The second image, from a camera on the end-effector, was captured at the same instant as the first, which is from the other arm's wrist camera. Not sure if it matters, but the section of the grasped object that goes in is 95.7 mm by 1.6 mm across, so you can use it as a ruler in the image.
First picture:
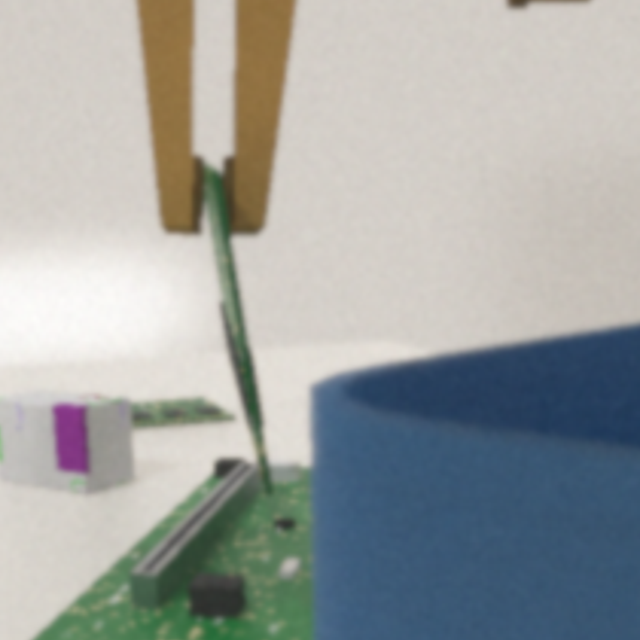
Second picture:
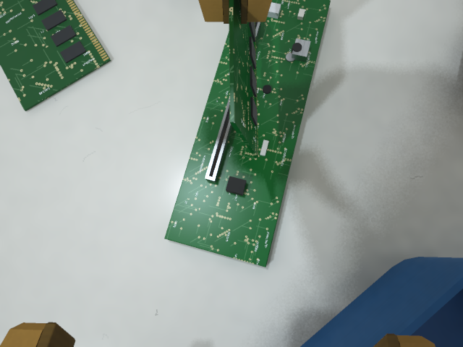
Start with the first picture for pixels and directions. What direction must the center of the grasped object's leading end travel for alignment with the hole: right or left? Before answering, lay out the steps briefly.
Lower end at (252, 431), hole at (207, 507)
Gap along the axis ≈ 15.8 mm
Pushed straight in, it lands at (254, 497)
Its miss has a component of 47.5 px right
Scale that way ≈ 4.33 px/mm
Offset = 47.5 / 4.33 = 11.0 mm
Final answer: Left
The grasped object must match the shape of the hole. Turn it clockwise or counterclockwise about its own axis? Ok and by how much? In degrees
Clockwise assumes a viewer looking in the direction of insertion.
15° clockwise
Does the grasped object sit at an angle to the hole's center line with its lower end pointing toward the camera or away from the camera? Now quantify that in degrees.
5° away
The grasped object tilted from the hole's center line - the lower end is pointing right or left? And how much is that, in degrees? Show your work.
Lower end at (252, 431)
50 mm back along its center line: (214, 211)
If it were straight, that would be at (244, 208)
The difference has a component of 30.1 px left
At about 4.57 px/mm, that's 30.1 / 4.57 = 6.6 mm
Its top leans asin(6.6 / 50) = 8° that way, so its lower end points right
Final answer: 8° right
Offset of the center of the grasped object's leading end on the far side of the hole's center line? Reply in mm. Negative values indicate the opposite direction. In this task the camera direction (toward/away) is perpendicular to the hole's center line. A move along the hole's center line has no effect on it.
+8.0
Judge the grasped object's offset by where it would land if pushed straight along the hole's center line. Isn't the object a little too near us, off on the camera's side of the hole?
No
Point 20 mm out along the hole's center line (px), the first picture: (203, 420)
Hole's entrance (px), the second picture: (234, 94)
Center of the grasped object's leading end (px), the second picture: (254, 66)
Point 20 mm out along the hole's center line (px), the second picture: (232, 76)
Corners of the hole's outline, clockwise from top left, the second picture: (253, 22), (257, 23), (213, 174), (209, 173)
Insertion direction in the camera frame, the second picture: [0.06, 0.23, 0.97]
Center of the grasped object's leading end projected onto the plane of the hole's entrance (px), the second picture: (254, 81)
